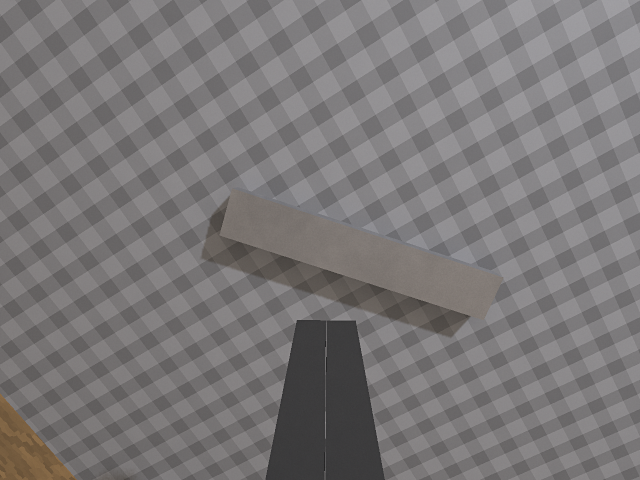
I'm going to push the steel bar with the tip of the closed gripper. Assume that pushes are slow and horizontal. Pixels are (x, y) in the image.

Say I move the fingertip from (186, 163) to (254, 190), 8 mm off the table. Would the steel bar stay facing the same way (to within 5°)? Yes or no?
Yes
